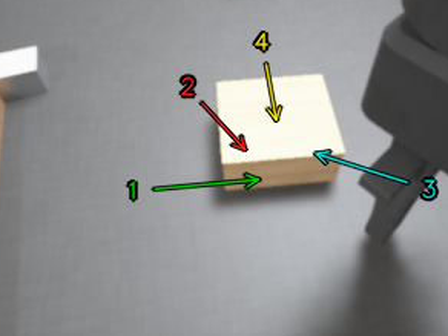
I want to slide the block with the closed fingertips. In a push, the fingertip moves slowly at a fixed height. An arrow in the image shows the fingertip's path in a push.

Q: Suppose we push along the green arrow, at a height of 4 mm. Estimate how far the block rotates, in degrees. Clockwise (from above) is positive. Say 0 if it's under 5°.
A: -26
